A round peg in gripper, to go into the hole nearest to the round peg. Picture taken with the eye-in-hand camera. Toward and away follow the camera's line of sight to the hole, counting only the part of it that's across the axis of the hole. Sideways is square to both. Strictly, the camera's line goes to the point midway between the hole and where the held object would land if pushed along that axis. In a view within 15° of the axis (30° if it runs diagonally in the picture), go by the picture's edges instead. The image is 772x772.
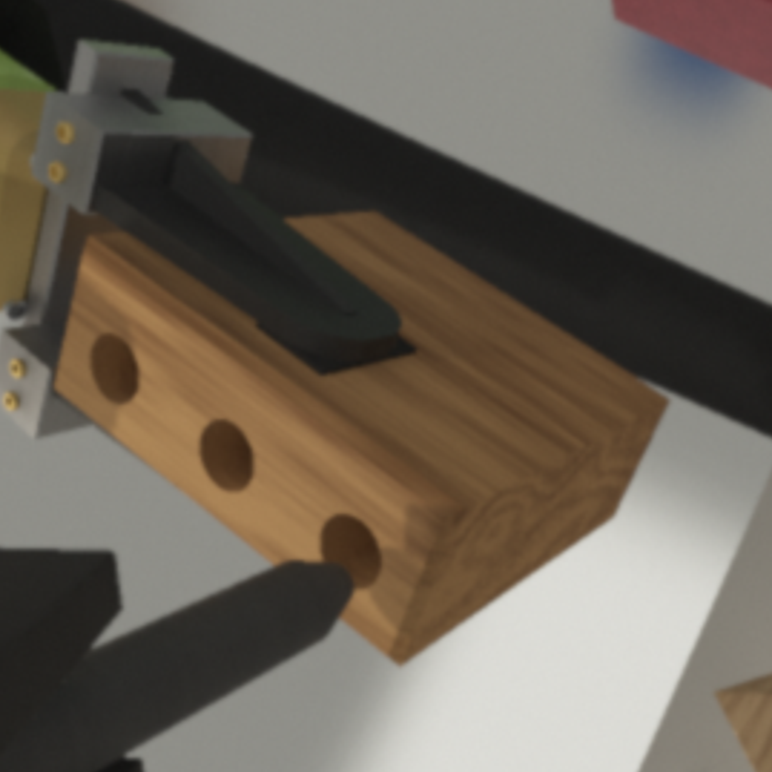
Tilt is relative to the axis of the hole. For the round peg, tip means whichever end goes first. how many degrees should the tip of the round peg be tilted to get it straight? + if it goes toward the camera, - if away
+4°
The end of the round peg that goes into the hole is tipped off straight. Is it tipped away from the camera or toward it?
away
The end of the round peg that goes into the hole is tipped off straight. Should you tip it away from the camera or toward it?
toward
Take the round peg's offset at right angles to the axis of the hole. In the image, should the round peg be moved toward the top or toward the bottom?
Top
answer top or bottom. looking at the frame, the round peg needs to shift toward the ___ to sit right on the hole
top
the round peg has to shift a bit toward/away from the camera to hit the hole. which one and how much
away, 5 mm
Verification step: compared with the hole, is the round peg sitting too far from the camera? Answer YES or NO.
NO
